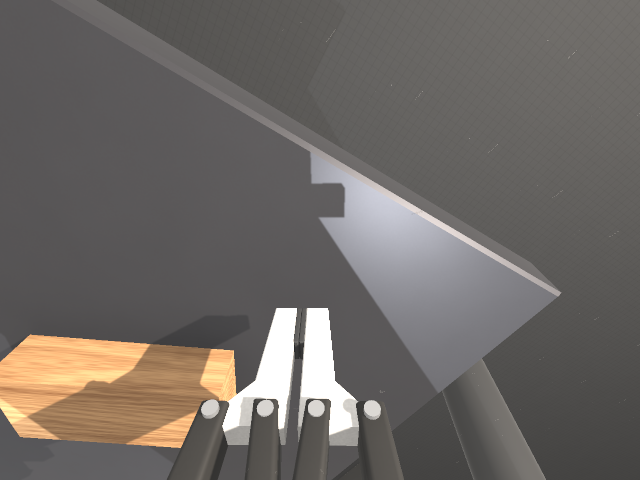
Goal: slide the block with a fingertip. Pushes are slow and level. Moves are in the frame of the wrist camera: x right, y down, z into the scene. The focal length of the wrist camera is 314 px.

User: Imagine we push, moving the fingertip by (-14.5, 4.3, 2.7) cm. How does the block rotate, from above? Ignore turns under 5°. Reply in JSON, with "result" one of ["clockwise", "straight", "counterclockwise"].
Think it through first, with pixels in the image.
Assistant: The push goes from (302, 316) to (7, 391).
In the image, it goes mostly left.
The center of mass is at (128, 393). Projected to the push's height, it's at (118, 409).
The push's line passes above the center of mass.
Pushing left, above the center of mass, turns it counterclockwise.
Answer: {"result": "counterclockwise"}
